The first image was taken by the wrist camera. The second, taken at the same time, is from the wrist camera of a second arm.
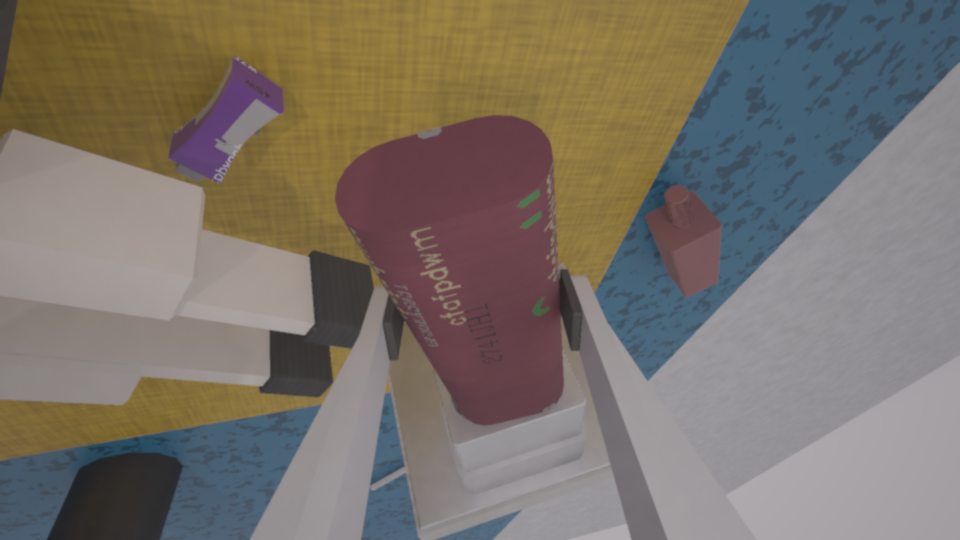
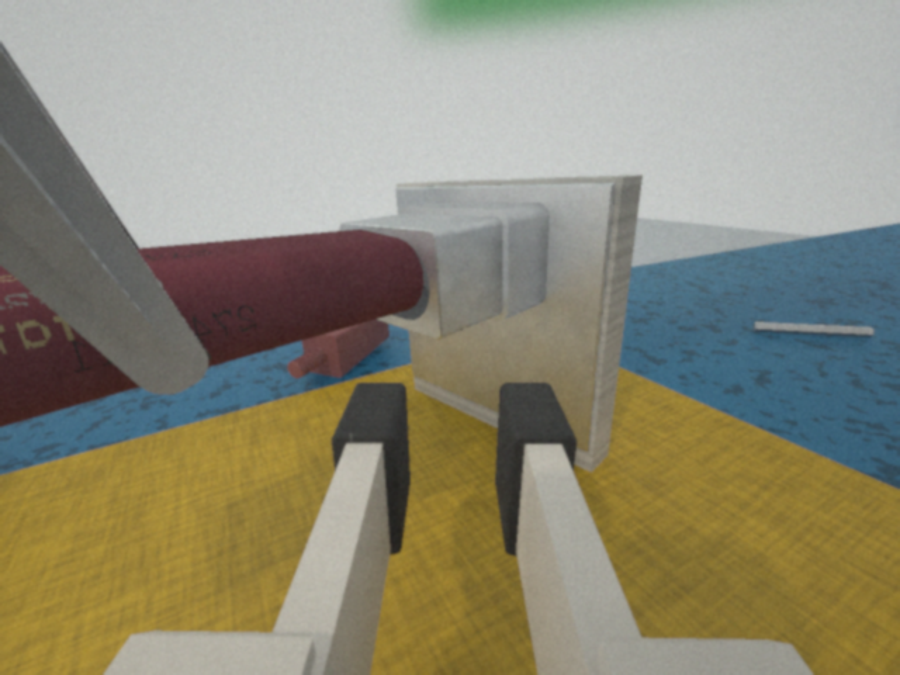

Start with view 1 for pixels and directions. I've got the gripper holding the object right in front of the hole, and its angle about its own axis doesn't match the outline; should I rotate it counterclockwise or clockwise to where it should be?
Rotate it 6° counterclockwise.
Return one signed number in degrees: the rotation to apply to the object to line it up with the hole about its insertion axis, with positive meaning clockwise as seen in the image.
-6
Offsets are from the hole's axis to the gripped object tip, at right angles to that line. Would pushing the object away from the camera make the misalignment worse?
No
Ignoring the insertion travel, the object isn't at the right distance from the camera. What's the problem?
It's too close to the camera.
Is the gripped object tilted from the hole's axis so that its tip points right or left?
Right
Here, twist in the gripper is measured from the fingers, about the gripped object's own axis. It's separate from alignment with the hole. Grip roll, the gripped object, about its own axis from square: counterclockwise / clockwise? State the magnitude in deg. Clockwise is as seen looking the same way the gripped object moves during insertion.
Counterclockwise, 9°
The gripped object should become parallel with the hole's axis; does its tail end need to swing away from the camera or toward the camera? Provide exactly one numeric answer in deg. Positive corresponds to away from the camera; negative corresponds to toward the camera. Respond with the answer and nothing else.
+5
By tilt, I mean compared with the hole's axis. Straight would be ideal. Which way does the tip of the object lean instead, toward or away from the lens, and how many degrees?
Away from the lens, 5°
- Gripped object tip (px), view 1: (509, 388)
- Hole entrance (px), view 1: (506, 383)
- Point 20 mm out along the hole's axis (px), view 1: (502, 352)
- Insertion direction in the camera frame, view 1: [0.11, 0.63, 0.77]
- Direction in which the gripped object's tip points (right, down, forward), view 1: [0.17, 0.55, 0.82]
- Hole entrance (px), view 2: (385, 277)
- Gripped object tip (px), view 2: (379, 269)
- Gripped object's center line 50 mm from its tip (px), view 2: (183, 304)
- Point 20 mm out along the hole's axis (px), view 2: (323, 294)
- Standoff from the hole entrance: 1.8 mm
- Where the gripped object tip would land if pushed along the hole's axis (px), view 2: (384, 268)
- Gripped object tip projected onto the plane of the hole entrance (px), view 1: (509, 390)
